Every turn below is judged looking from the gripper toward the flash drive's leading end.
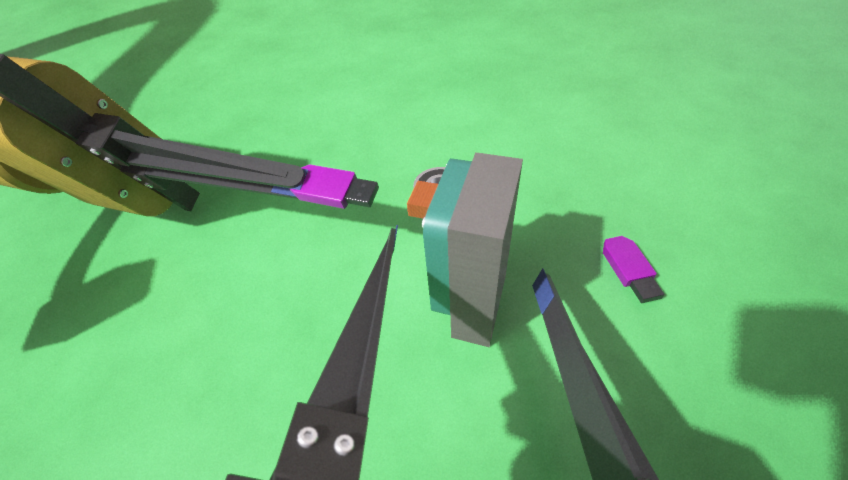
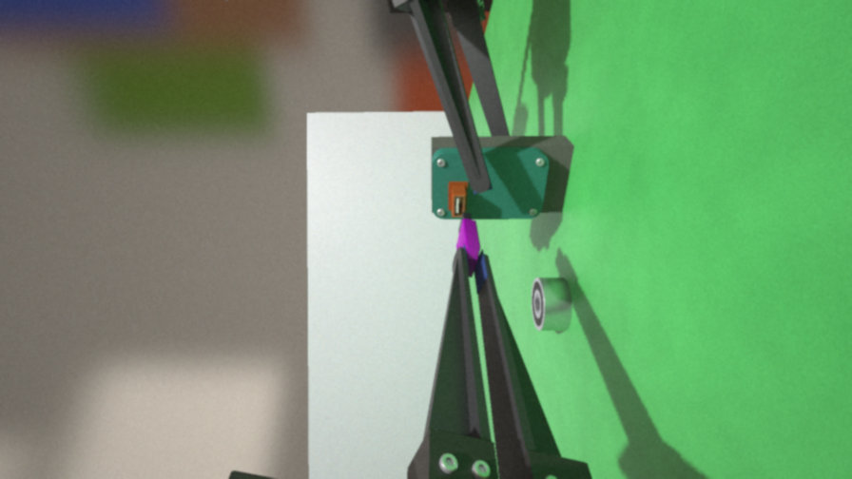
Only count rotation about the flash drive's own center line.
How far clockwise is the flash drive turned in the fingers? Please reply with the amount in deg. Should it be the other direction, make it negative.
-8

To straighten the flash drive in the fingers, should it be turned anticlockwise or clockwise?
Clockwise
